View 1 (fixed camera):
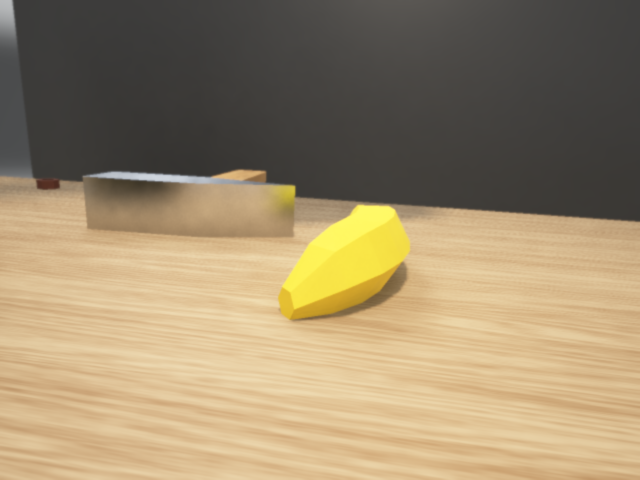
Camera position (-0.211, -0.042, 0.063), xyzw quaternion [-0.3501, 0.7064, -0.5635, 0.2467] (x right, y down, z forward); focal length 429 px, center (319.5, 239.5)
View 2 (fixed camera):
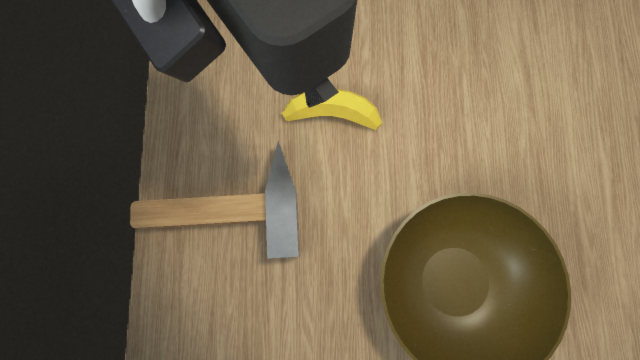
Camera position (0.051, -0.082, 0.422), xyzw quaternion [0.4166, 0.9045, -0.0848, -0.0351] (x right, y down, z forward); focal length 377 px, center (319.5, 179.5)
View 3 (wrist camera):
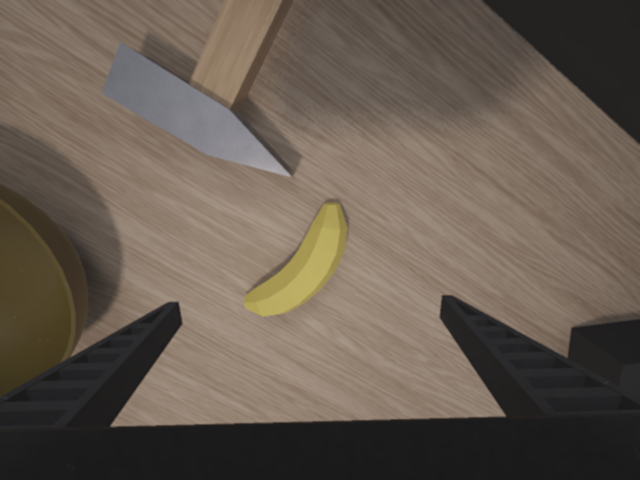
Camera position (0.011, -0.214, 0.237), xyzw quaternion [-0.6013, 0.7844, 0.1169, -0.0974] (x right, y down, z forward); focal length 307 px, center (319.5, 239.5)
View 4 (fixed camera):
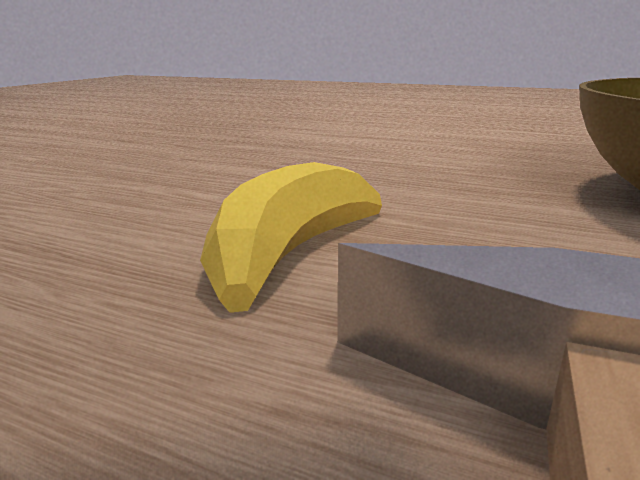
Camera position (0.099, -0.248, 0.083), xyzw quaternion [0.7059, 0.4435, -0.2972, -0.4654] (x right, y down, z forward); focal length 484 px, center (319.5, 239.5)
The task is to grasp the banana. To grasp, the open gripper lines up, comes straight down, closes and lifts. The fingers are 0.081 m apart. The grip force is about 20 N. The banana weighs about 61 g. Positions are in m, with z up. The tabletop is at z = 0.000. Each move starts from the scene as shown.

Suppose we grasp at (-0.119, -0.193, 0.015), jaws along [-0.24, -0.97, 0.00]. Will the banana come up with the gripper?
No.

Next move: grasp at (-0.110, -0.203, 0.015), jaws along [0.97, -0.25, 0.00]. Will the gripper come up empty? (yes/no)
yes

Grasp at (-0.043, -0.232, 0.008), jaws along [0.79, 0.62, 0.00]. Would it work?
No.

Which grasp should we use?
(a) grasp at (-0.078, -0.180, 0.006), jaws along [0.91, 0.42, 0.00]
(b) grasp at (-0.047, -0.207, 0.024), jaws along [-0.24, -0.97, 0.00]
(a)

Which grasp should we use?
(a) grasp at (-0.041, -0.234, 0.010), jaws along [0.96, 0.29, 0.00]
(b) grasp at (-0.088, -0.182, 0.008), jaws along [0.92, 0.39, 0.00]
(b)

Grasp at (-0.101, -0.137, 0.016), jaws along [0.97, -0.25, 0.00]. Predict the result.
It slips out of the fingers as they lift.
